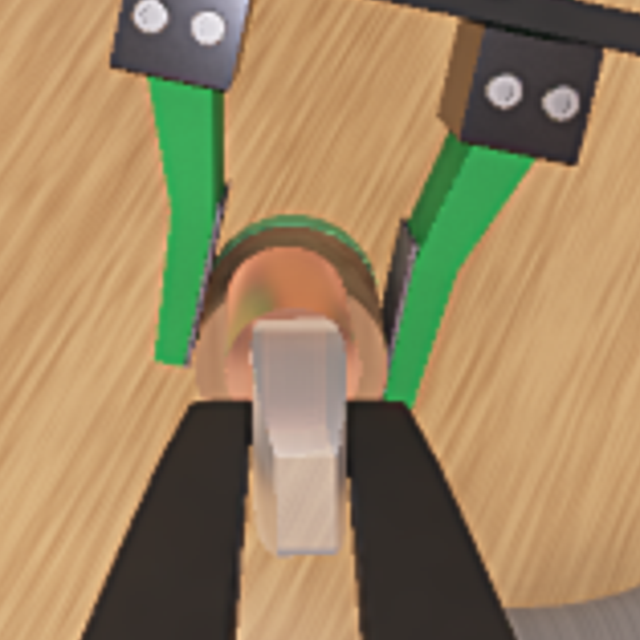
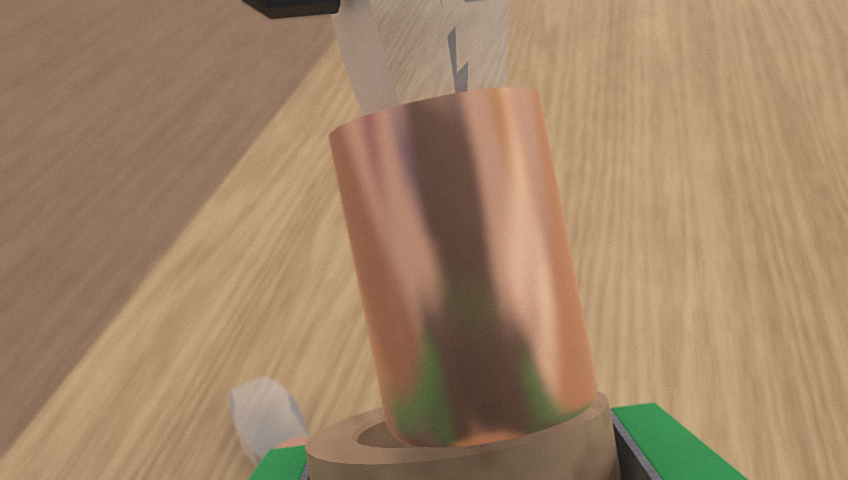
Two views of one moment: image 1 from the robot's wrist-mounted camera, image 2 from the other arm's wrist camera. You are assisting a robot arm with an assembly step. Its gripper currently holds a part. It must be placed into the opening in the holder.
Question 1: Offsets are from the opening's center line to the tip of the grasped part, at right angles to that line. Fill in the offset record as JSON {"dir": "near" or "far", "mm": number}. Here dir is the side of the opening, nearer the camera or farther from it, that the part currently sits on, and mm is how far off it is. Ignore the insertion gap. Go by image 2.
{"dir": "near", "mm": 11}
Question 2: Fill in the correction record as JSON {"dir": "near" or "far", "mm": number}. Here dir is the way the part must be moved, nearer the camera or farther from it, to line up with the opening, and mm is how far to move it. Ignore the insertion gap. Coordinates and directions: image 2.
{"dir": "far", "mm": 11}
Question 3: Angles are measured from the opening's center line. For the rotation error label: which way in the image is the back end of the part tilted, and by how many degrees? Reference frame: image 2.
Left, 2°
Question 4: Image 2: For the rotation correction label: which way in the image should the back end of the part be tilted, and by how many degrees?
Right, 2°
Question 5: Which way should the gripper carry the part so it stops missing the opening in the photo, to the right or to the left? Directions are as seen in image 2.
It should carry it to the left.
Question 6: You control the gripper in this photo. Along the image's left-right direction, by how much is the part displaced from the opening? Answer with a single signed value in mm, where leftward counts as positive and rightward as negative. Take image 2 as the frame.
-3 mm
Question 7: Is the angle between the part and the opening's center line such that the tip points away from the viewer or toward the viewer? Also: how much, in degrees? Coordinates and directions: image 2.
Away, 2°
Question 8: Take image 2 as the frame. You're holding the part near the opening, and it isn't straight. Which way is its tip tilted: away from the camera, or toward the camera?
away
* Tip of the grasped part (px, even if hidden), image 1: [285, 300]
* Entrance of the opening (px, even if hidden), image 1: [291, 367]
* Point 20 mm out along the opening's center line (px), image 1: [290, 437]
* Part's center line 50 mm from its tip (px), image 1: [304, 483]
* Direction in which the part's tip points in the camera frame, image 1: [-0.05, -0.23, 0.97]
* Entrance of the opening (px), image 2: [455, 417]
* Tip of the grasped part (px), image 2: [492, 412]
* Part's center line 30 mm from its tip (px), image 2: [416, 29]
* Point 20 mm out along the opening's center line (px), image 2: [421, 202]
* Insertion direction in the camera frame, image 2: [0.16, 0.99, -0.04]
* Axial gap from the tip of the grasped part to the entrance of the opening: 2 mm
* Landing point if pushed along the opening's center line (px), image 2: [497, 441]
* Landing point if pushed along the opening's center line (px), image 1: [286, 293]
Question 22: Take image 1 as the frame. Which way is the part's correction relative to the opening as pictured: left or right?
Right
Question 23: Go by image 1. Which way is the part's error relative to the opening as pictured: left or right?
Left
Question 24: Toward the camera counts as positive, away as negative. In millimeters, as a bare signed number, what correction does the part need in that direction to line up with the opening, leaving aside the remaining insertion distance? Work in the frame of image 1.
-11
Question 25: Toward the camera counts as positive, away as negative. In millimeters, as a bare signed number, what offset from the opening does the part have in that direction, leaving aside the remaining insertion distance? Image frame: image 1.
11
